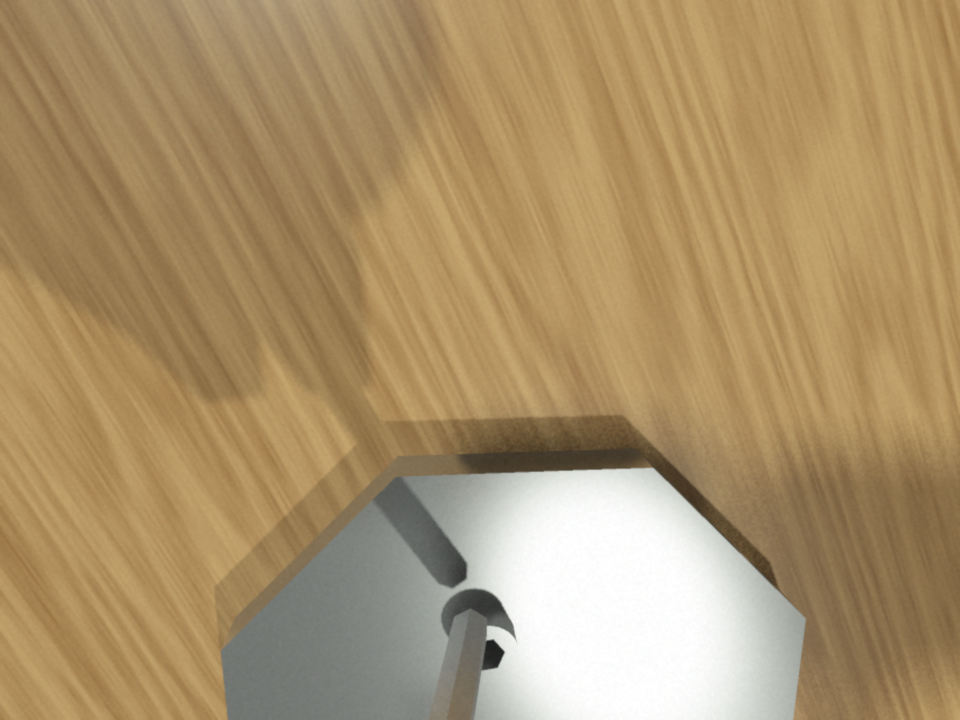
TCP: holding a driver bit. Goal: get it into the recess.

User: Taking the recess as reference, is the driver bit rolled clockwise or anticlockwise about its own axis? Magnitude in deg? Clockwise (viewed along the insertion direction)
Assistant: 23° anticlockwise
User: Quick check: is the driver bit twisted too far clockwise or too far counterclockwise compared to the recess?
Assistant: counterclockwise
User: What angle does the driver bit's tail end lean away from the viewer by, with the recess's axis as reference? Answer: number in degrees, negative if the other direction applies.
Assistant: -6
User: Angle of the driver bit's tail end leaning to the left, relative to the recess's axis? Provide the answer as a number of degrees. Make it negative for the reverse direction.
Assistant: 10
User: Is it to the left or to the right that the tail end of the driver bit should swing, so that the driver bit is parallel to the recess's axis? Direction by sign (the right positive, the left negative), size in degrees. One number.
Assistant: 10
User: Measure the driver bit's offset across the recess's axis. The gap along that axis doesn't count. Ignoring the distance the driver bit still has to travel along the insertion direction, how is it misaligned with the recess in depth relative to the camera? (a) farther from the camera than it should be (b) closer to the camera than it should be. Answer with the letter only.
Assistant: b
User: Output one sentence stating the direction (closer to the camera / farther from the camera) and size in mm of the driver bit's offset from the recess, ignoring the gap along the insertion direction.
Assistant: The driver bit is 7.1 mm closer to the camera.
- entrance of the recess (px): (486, 655)
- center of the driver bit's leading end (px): (470, 624)
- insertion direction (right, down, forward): [-0.09, -0.24, 0.97]
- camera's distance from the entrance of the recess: 12.1 cm
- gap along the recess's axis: 1.7 mm
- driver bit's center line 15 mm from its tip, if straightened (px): (478, 690)
